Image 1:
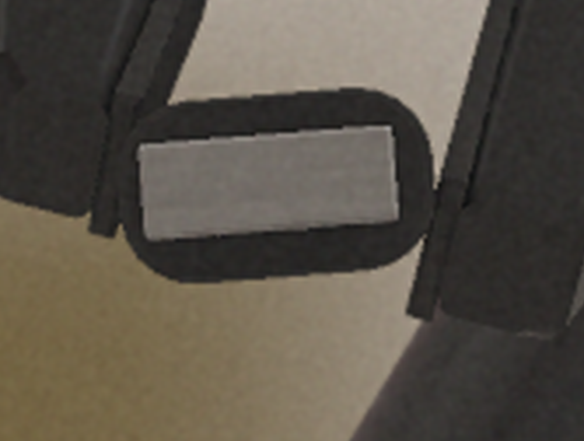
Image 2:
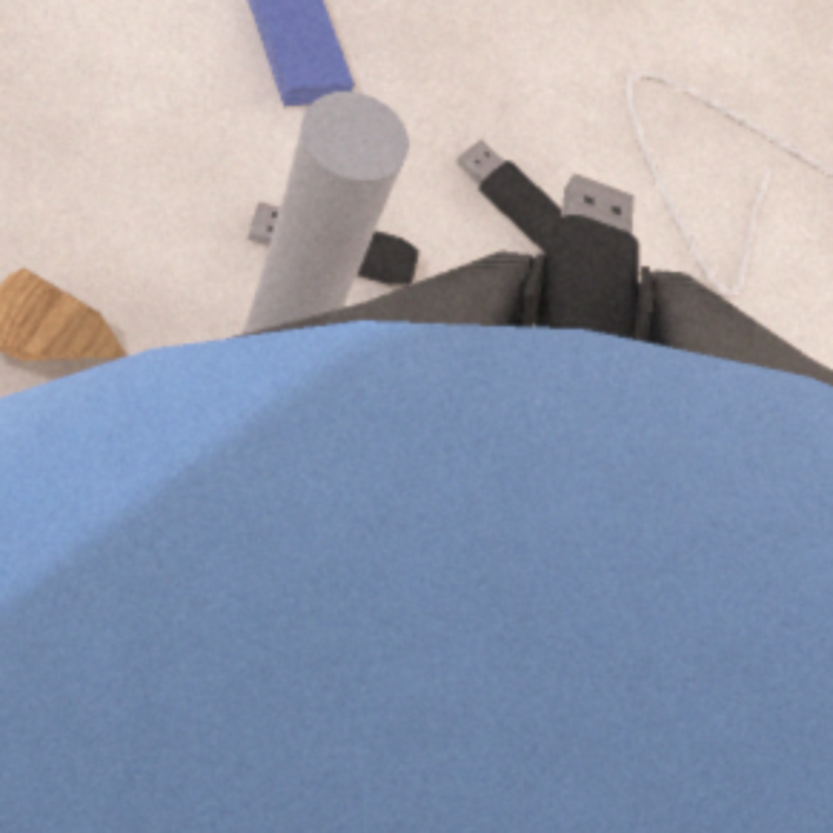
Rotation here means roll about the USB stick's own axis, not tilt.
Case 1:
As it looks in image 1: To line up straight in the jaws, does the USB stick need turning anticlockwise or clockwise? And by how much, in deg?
Clockwise, 19.1°
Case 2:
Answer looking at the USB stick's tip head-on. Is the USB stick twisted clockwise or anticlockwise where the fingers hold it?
Anticlockwise
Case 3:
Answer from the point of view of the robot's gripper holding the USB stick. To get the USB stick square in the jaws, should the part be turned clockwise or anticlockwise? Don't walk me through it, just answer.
Anticlockwise
